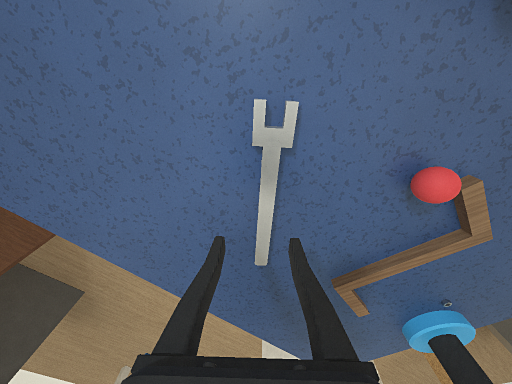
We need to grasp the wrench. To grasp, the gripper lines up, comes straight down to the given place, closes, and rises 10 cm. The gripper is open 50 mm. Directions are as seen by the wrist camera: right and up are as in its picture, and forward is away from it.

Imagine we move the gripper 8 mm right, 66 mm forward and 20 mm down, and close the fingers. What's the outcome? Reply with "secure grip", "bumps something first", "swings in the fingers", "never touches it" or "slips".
secure grip

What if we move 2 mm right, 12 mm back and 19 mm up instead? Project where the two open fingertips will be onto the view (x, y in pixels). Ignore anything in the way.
(224, 222) and (294, 223)

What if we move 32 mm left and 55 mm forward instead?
(203, 229) and (249, 230)

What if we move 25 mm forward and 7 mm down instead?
(229, 244) and (284, 245)

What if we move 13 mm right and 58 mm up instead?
(241, 169) and (305, 171)
